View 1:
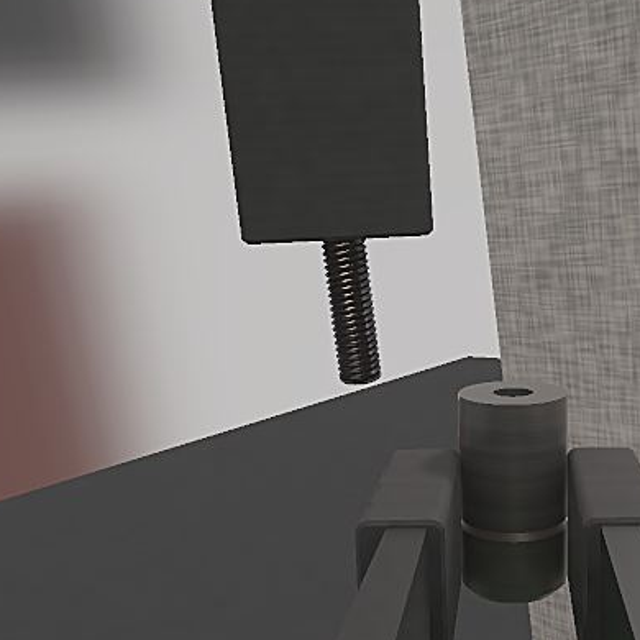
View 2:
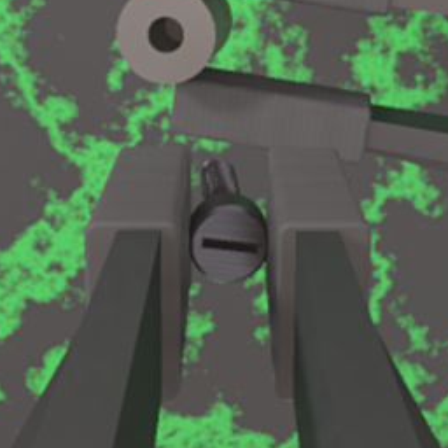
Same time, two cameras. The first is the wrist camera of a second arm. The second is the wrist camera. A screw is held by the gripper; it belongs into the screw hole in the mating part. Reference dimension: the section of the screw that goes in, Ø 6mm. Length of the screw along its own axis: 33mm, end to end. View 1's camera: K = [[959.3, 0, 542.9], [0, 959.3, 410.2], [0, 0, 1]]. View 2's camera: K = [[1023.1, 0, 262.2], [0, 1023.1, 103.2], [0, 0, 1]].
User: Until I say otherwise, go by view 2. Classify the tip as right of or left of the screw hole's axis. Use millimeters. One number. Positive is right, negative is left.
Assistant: 9

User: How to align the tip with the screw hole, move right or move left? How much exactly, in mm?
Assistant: 9 mm left

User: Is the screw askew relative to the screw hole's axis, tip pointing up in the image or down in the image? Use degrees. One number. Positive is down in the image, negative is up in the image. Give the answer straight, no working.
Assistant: -4

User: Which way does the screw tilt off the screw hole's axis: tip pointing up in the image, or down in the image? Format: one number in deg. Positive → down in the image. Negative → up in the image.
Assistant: -4

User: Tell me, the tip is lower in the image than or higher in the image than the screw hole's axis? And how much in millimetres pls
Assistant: 23 mm lower

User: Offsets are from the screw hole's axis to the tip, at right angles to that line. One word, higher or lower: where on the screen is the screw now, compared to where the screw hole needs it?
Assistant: lower

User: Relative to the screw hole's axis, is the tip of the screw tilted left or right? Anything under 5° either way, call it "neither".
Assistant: Left

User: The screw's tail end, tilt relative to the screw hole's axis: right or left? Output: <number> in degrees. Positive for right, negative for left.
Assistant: 9
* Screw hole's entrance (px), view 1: (513, 392)
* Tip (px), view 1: (360, 377)
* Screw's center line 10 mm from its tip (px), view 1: (352, 309)
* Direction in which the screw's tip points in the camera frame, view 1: [0.04, 0.92, 0.40]
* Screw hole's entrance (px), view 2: (165, 34)
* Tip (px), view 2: (217, 173)
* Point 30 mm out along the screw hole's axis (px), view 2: (132, 54)
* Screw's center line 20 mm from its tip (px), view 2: (224, 213)
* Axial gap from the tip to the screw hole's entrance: 5 mm
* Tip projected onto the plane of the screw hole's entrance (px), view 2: (220, 167)
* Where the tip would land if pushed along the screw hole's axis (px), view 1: (362, 412)

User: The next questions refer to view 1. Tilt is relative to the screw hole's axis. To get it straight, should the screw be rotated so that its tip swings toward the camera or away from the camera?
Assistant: Toward the camera

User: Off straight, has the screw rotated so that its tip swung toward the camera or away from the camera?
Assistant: Away from the camera
